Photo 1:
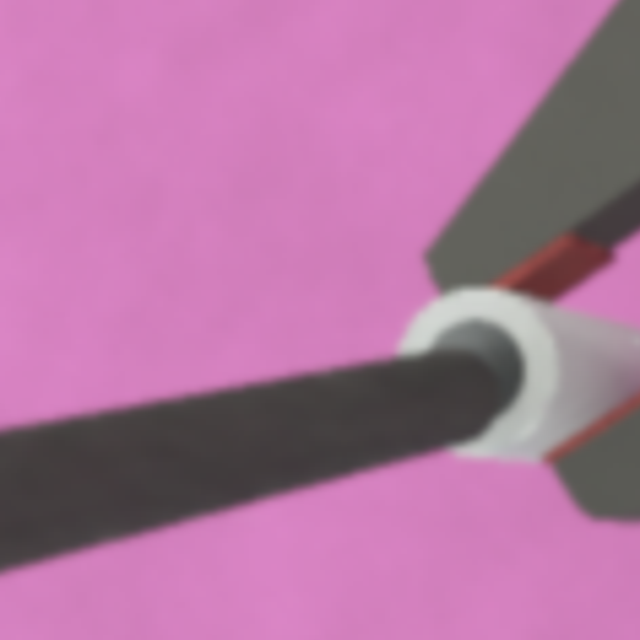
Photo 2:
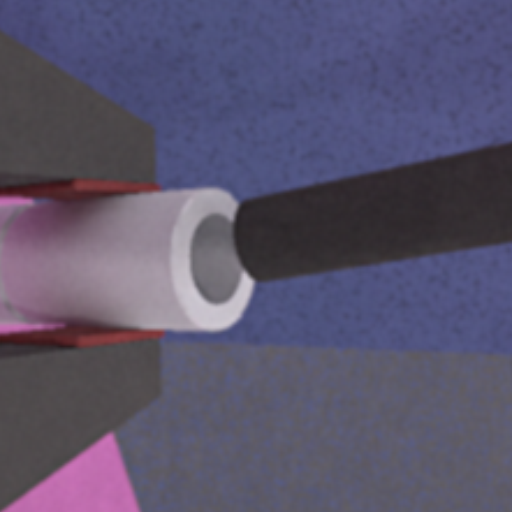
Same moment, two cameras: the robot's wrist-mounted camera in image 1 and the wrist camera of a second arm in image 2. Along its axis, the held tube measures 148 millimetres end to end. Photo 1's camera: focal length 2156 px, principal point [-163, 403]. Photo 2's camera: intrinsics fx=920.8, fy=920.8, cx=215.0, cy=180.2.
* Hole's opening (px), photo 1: [472, 372]
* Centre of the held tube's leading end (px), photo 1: [451, 396]
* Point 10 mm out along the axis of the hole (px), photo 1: [434, 365]
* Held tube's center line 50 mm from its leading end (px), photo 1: [226, 448]
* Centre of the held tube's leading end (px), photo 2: [255, 240]
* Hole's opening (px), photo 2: [217, 258]
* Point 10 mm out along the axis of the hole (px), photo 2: [284, 257]
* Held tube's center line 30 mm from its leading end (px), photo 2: [489, 196]
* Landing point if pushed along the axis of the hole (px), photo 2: [226, 241]
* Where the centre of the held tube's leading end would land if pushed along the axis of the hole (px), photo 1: [468, 399]
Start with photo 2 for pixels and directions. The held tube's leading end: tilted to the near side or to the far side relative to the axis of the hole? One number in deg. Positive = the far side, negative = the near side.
-5
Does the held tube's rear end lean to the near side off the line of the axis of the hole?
No
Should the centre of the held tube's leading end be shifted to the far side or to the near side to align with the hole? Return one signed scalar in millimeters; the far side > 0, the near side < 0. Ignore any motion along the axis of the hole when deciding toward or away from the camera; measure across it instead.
-2.0
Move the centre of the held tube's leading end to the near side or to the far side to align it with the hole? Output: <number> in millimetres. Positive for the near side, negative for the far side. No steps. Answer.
2.0
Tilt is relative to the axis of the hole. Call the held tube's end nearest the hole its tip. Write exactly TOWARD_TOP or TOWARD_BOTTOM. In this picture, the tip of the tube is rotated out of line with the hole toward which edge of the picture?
TOWARD_BOTTOM
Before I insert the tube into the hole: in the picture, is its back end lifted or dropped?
Lifted
